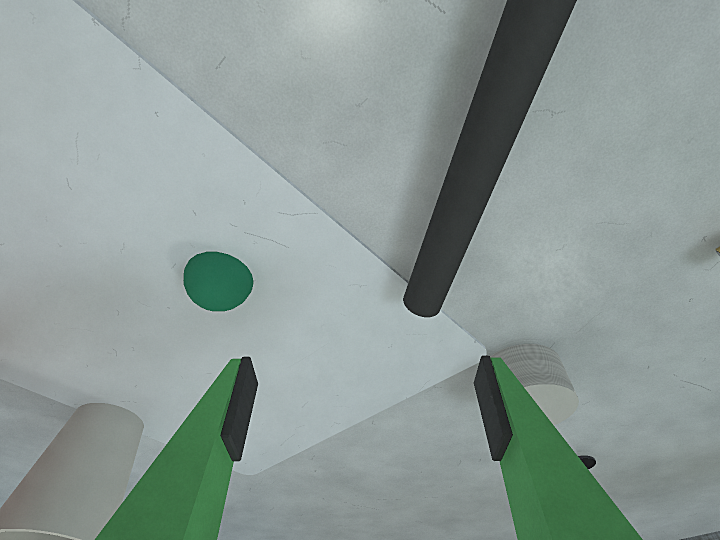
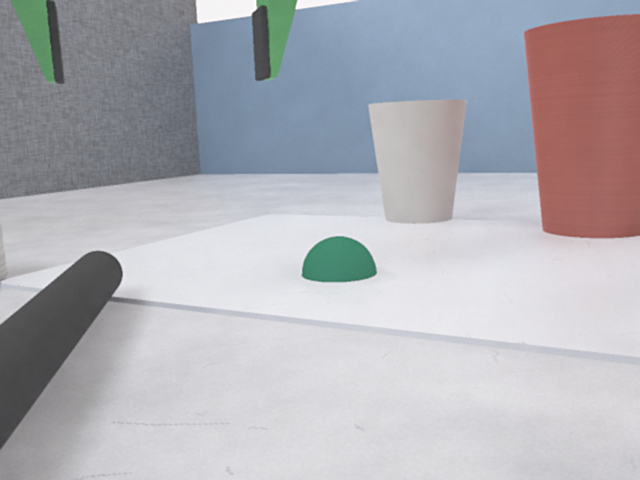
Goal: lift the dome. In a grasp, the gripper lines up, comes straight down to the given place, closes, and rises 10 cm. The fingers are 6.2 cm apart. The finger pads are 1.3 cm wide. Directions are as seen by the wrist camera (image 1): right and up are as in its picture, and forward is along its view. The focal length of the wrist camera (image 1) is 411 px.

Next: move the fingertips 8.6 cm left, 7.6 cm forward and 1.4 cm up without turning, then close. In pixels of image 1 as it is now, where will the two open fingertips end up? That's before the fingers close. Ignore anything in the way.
[112, 300] and [245, 300]

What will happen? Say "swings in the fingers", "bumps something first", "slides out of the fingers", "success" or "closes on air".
slides out of the fingers
